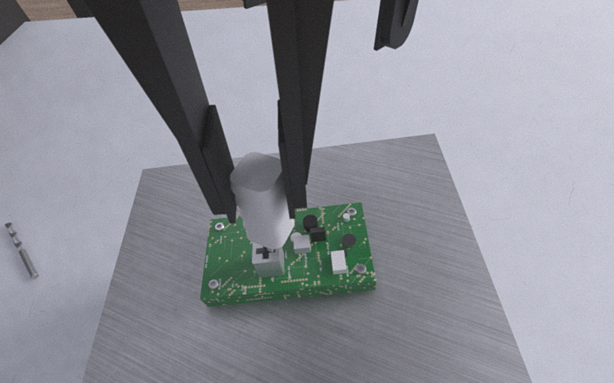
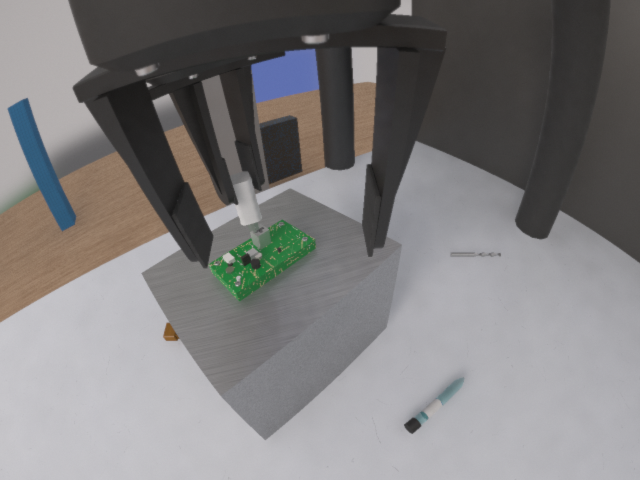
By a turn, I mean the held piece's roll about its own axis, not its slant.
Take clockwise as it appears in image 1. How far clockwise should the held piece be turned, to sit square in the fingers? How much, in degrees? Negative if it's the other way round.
-27
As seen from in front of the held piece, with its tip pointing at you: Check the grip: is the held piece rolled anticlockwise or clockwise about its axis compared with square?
anticlockwise
